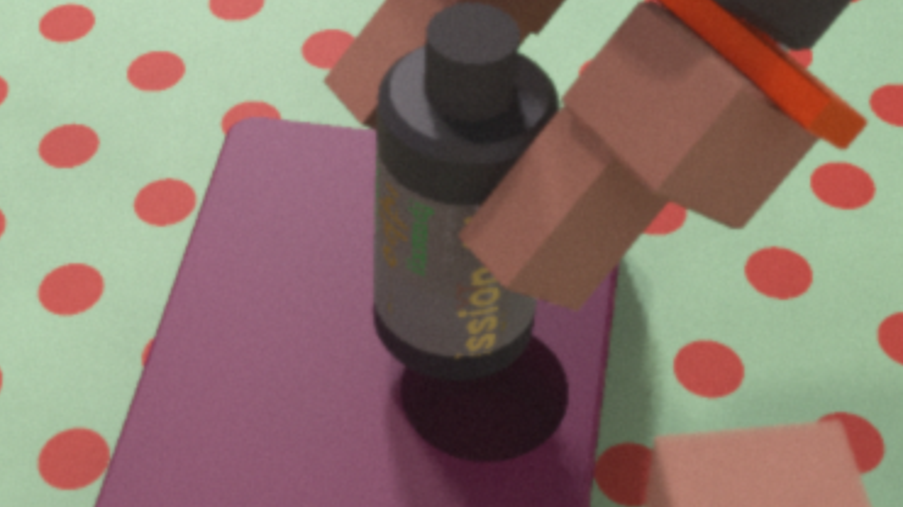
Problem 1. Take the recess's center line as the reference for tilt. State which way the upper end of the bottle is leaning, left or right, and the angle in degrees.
Right, 3 degrees
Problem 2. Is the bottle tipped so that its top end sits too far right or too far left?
right
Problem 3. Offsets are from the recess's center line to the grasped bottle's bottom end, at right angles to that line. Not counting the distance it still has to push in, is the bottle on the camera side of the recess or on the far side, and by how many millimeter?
On the far side, 9 mm.
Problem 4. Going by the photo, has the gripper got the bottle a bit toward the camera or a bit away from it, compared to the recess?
A bit away from the camera, 9 mm.
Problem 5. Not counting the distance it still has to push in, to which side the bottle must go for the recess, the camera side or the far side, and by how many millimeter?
To the camera side, 9 mm.
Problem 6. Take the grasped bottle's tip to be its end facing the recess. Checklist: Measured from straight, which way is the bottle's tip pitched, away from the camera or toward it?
The tip is pitched 2° toward the camera.
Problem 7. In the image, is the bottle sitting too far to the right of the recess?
No
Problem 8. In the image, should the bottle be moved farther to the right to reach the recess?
Yes
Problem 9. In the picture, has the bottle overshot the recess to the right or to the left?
It has overshot to the left.
